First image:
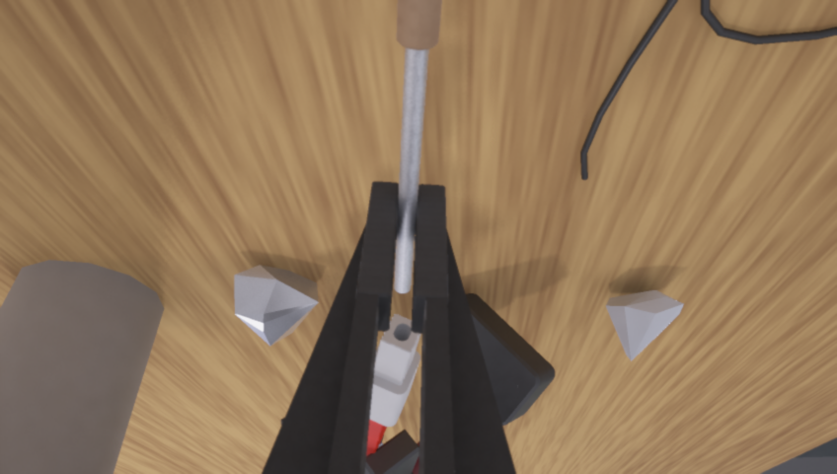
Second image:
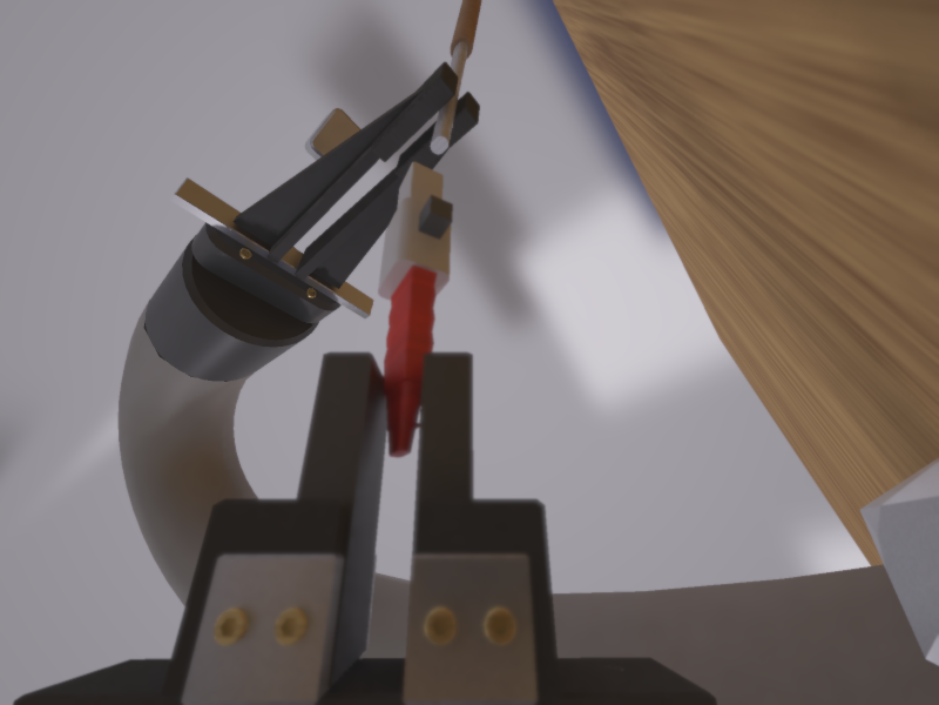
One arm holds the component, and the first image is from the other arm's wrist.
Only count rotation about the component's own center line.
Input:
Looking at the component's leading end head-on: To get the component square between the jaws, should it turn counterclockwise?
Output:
no

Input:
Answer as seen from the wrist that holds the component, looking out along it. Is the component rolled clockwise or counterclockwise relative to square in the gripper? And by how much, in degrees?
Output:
29 degrees clockwise
